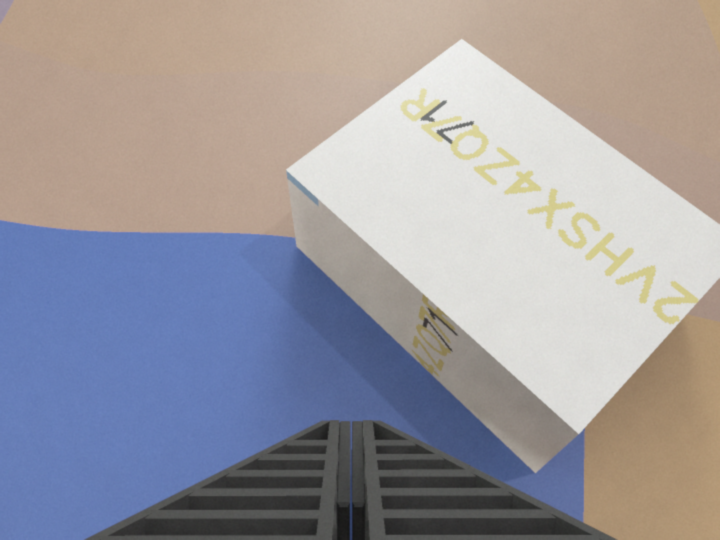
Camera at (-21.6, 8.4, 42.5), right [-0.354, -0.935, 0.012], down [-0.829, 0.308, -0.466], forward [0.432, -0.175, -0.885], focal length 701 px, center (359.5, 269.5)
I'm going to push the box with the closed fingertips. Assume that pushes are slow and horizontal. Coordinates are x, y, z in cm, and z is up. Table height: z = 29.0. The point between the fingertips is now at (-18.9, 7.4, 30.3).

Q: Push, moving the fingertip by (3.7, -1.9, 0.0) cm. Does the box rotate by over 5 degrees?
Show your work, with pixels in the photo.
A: The push goes from (351, 449) to (372, 242).
In the photo, it goes mostly up.
The center of mass is at (496, 245). Projected to the push's height, it's at (495, 250).
The push's line passes left of the center of mass.
Pushing up, left of the center of mass, turns it clockwise.
Answer: Yes.

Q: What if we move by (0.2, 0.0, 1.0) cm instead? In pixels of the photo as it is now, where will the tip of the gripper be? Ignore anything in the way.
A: (346, 422)

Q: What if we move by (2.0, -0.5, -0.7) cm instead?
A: (338, 352)
